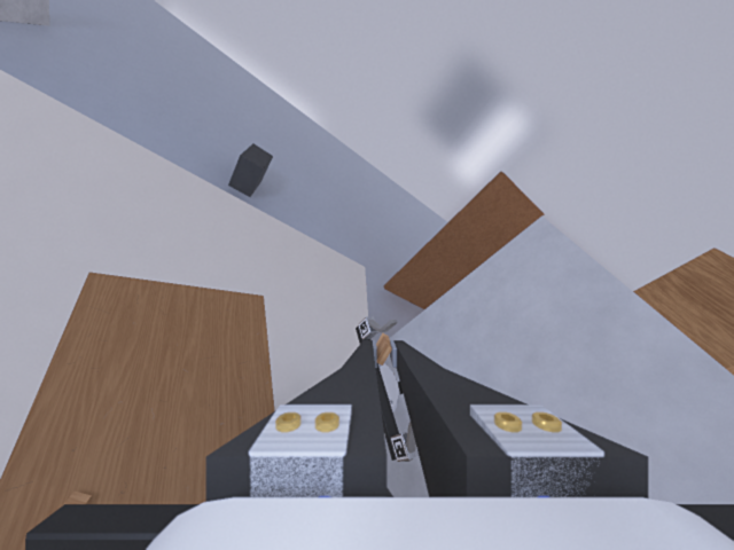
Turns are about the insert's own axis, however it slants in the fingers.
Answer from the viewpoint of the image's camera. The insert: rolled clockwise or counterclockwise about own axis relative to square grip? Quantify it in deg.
29.8 degrees clockwise
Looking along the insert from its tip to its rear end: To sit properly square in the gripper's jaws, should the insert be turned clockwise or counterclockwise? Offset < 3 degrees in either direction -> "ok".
clockwise
